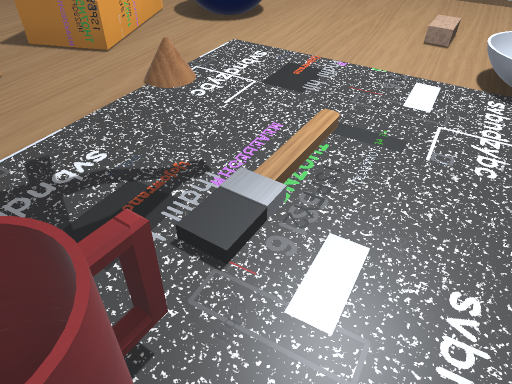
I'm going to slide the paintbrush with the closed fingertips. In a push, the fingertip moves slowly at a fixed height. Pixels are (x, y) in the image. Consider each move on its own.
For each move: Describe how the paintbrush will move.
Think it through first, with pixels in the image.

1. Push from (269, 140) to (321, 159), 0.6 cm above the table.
Center of mass: (269, 177)
Looking along the push, its line passes 4.4 cm left of the center of mass.
Pushing on the left turns it clockwise.
Answer: It slides, and turns clockwise by about 25° (seen from above).

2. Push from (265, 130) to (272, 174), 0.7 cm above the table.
Center of mass: (269, 177)
Looking along the push, its line passes 0.3 cm left of the center of mass.
The fingertip meets that side 54° from head-on, so it slides along it, and the force ends up left of the center of mass.
That turns it clockwise.
Answer: It slides, and turns clockwise by about 10° (seen from above).
